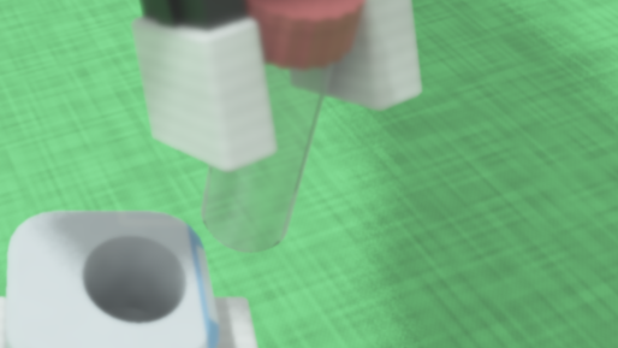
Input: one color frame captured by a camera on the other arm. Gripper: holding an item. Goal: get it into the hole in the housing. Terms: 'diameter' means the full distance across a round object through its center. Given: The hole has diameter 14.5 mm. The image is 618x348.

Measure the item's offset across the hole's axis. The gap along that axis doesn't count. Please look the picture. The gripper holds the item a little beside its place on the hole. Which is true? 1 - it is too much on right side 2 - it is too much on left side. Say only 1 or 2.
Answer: 1
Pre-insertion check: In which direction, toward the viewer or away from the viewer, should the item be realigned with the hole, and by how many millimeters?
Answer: Toward the viewer, 6.9 mm
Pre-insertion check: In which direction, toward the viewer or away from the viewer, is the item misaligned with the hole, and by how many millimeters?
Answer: Away from the viewer, 6.9 mm
